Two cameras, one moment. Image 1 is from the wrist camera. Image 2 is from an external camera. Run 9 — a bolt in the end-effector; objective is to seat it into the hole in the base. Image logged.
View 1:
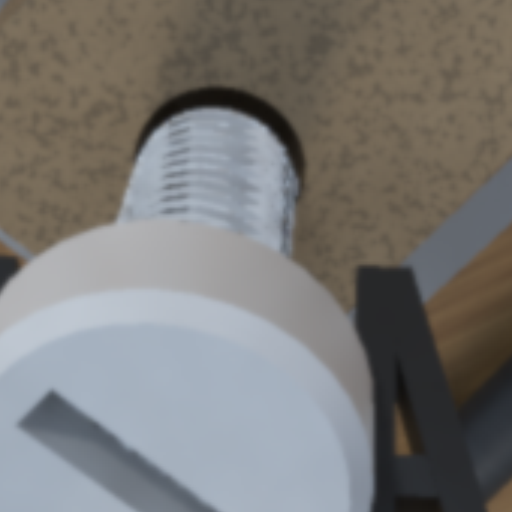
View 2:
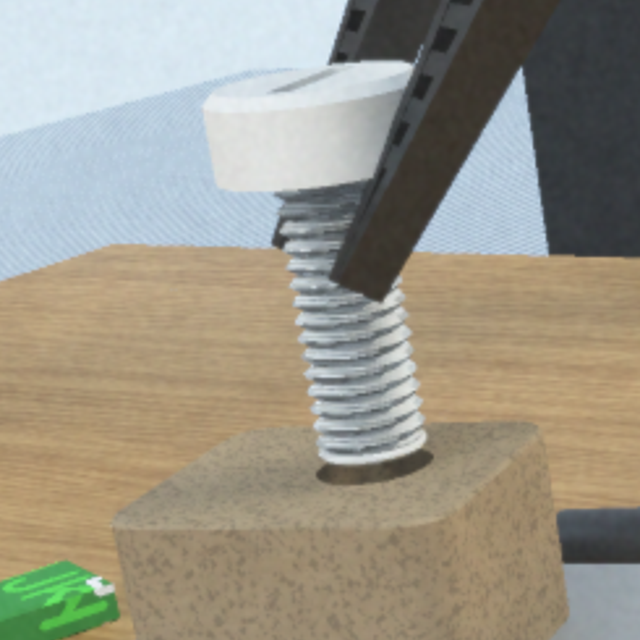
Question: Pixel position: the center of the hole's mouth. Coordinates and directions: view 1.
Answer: [219, 168]

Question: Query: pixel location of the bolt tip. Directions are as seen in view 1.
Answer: [216, 181]

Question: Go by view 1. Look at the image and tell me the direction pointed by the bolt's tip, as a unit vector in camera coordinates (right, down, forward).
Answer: [0.03, -0.52, 0.85]

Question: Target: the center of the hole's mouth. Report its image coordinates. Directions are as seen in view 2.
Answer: [374, 465]

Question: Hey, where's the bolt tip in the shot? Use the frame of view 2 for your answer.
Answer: [373, 448]

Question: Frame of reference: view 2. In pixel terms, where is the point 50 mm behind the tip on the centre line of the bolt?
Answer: [315, 98]

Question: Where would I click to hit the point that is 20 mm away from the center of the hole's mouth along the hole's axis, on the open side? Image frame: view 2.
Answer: [351, 331]

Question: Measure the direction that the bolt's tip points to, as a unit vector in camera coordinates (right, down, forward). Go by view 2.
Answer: [0.12, 0.93, 0.34]

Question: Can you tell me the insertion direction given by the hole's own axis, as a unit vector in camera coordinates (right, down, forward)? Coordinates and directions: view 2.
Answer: [0.12, 0.93, 0.34]

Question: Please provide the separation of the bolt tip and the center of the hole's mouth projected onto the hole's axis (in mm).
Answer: 2.5 mm

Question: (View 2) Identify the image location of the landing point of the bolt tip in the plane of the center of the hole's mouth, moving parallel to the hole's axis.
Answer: [376, 465]

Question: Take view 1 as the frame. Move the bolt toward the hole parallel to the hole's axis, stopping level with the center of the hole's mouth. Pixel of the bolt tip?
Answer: [218, 170]
